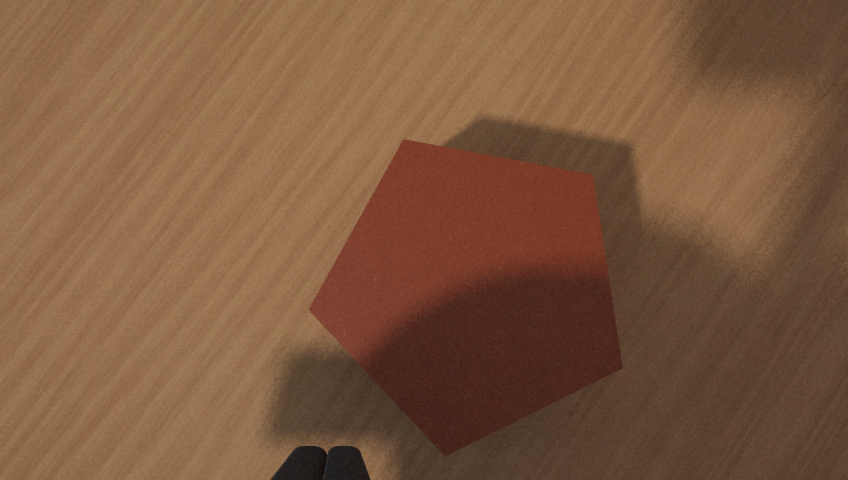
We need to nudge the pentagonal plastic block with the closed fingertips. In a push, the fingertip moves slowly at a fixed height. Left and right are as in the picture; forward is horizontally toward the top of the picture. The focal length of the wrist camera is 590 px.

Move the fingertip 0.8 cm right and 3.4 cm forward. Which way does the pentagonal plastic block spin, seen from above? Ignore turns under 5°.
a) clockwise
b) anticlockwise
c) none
a

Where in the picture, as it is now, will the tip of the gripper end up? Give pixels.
(373, 268)

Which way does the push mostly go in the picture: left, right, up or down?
up
